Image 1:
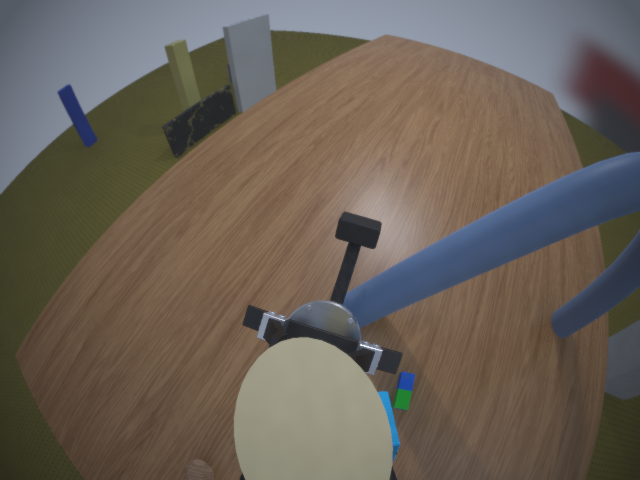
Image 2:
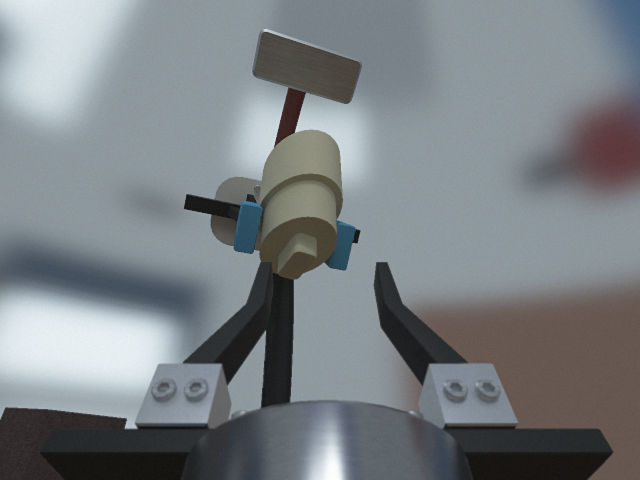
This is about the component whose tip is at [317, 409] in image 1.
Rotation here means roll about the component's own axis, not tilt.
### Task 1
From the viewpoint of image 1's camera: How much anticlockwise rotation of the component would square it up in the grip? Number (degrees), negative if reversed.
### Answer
-10
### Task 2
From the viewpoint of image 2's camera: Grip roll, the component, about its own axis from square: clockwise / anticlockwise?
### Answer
Clockwise
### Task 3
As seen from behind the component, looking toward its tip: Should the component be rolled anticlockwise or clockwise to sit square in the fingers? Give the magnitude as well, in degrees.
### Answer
Clockwise, 10 degrees
